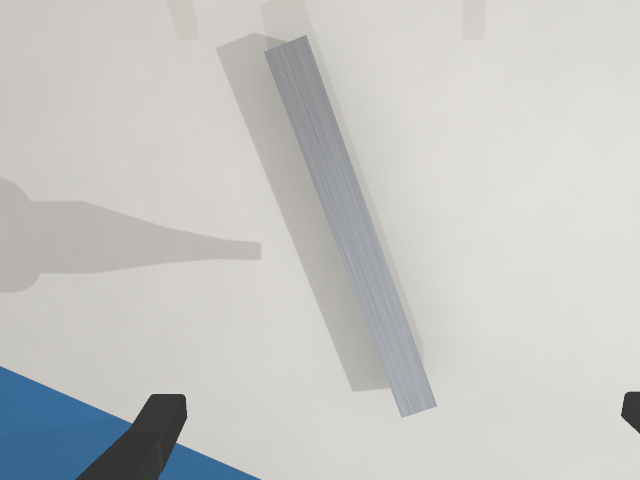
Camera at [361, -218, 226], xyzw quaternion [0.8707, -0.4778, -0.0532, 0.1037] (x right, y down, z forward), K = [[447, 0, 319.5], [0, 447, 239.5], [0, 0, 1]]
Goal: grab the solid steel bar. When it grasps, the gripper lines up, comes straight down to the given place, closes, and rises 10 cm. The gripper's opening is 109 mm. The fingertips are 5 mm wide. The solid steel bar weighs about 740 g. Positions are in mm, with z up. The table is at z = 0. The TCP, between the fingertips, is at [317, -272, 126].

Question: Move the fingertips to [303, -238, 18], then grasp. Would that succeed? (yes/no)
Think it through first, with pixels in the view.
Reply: Open fingertips: [176, 260] and [402, 259]
Their height above the table: 18 mm
Way in: clear.
The fingers overlap it by 10 mm from their tips.
Width at the pads: 19 mm
Once gripped, the pads press on it about 5° from head-on.
Weight: about 740 g
Center of mass: [356, 239], 10 mm horizontally from the middle of where it's gripped
The pads can hold that.
Answer: yes

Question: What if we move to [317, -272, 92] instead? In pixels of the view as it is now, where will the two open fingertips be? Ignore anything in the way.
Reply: [217, 342] and [551, 341]

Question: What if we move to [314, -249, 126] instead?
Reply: [98, 371] and [543, 368]

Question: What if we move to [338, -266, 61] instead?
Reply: [250, 254] and [535, 253]
